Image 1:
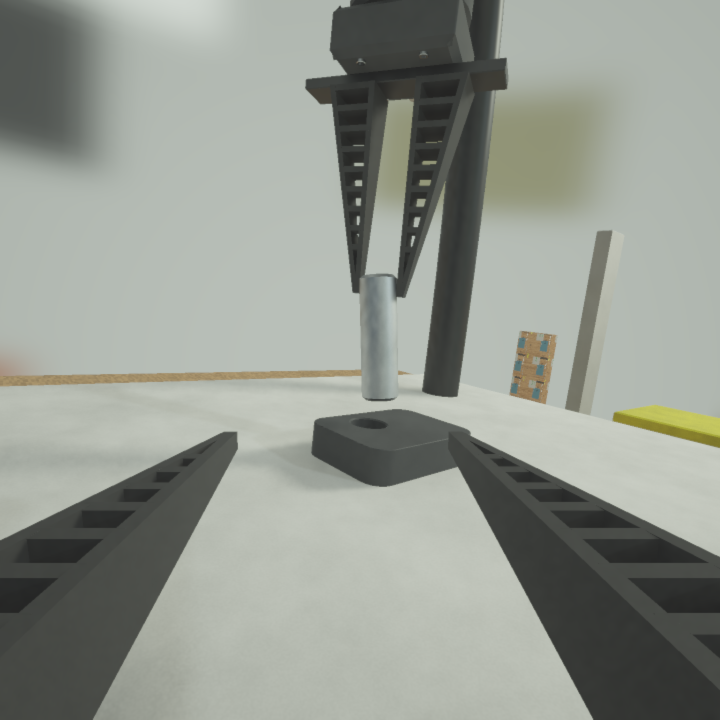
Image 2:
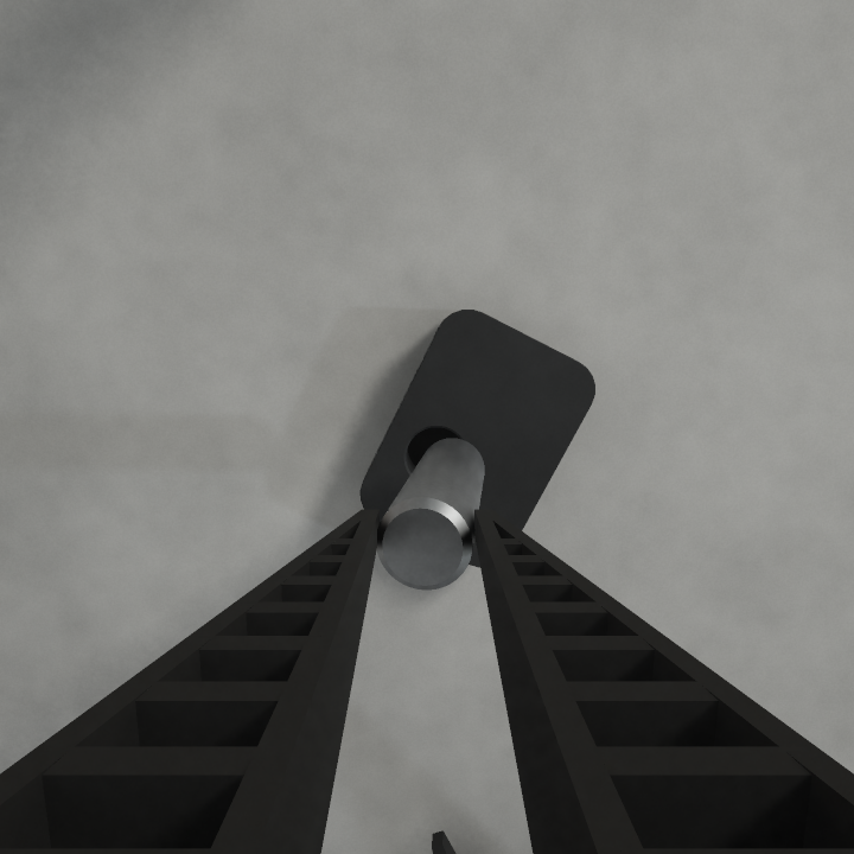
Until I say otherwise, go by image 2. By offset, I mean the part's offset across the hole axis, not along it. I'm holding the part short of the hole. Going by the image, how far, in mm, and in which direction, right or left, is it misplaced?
5.6 mm, right

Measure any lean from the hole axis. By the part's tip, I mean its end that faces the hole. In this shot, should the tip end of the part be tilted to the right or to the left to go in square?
It should be tilted to the left.

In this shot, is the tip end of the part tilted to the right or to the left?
It's tilted to the right.
